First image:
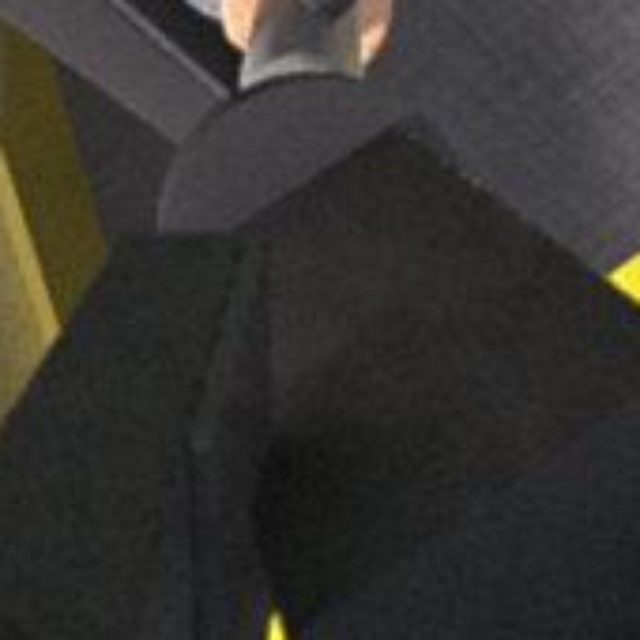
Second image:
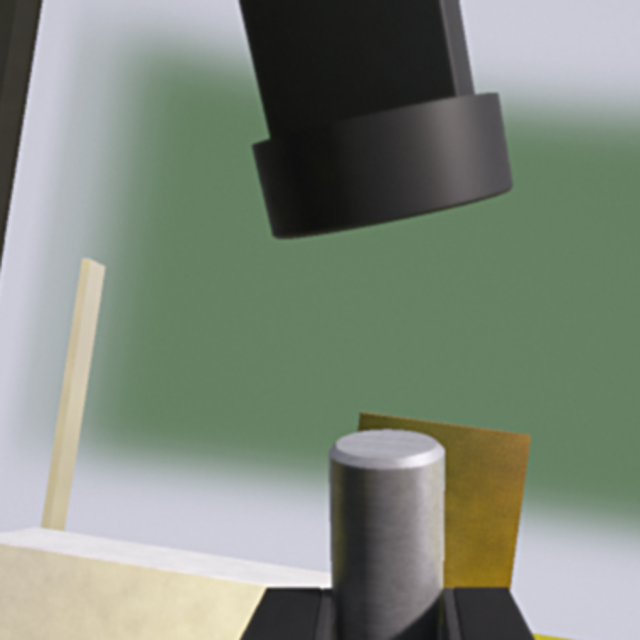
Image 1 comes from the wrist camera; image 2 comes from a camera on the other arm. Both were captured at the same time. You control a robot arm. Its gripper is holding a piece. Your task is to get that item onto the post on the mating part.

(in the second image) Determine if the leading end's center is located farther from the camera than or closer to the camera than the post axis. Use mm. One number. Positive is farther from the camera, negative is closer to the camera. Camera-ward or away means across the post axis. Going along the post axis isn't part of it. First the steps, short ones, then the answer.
The second image: leading end at (392, 213), post at (386, 443)
The first image: leading end at (308, 219), post at (300, 120)
Let g be the gap along the axis, d the offset away from the second image's camera, and s the offset to the right in the second image
s ≈ 0.6 mm
In the second image it looks 20.3 mm out along the axis: 0.96 g + 0.28 d = 20.3
In the first image it looks 1.1 mm across the axis (right is positive): 0.77 d - 0.64 s = 1.1
Solving: g = 20.6 mm, d = 1.9 mm
Final answer: +1.9
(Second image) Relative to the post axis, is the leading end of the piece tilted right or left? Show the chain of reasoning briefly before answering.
Leading end at (392, 213)
10 mm back along its center line: (369, 96)
If it were straight, that would be at (392, 93)
The difference has a component of 22.9 px left
At about 11.72 px/mm, that's 22.9 / 11.72 = 2.0 mm
Its tail end leans asin(2.0 / 10) = 12° that way, so its leading end points right
Final answer: right
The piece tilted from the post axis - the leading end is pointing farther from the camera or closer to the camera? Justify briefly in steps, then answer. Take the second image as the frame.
If it were straight, the piece would be seen about 88° from end-on
It's seen about 87° from end-on
Its tail end leans 88 - 87 = 1° closer to the camera, so its leading end points farther from the camera
Final answer: farther
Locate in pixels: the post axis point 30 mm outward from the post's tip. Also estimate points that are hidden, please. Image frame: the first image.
(292, 238)
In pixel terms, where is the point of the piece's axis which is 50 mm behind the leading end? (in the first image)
(418, 380)
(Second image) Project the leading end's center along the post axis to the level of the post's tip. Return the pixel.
(393, 437)
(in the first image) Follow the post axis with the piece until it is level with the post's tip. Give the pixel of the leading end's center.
(311, 140)
